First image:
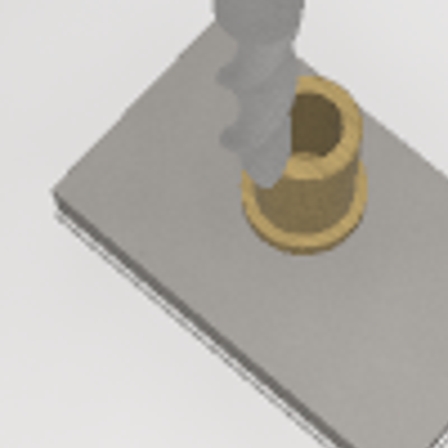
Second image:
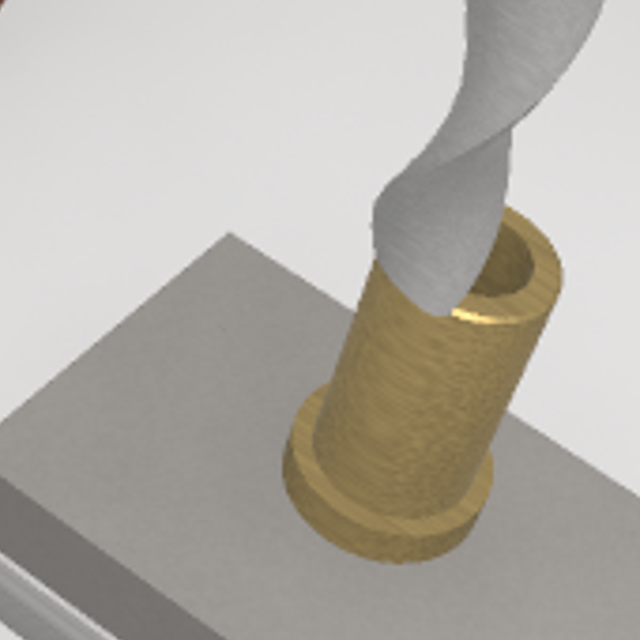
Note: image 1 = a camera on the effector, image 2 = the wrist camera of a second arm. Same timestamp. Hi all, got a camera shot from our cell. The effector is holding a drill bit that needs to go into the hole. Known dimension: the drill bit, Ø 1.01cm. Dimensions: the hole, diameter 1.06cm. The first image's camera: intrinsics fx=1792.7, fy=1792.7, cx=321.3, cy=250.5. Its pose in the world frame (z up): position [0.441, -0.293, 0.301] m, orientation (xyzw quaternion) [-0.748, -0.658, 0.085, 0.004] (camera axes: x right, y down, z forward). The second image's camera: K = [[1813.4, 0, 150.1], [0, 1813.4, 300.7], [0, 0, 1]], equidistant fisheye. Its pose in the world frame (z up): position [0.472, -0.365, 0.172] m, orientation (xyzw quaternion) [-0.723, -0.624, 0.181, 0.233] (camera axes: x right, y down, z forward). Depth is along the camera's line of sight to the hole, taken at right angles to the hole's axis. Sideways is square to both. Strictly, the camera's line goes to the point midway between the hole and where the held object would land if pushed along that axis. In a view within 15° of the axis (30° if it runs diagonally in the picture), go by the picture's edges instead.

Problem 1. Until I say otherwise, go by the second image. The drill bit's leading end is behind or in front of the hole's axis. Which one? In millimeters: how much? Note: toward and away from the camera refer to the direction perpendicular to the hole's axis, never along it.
8 mm in front
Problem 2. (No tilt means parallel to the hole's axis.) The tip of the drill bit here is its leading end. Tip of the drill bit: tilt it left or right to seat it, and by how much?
Right by 2.0°
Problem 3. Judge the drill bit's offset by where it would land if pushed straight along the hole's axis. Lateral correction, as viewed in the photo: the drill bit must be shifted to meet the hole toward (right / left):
Right
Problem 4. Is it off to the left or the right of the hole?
left
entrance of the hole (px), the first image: (307, 126)
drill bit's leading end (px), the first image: (255, 157)
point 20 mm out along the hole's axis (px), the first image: (309, 73)
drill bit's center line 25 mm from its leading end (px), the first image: (256, 100)
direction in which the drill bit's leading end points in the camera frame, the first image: [-0.04, 0.24, 0.97]
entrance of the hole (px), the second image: (475, 252)
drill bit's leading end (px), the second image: (412, 273)
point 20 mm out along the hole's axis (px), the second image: (547, 72)
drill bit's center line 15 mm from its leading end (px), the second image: (468, 141)
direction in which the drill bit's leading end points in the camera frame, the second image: [-0.19, 0.66, 0.73]
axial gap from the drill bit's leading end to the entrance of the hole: 2 mm
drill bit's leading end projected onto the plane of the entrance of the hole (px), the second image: (404, 293)
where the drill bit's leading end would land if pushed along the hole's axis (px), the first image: (255, 163)
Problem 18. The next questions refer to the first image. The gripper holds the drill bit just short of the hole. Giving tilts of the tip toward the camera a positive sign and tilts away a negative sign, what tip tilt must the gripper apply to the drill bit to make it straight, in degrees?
+2.7°
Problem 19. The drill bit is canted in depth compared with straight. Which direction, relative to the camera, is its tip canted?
Away from the camera
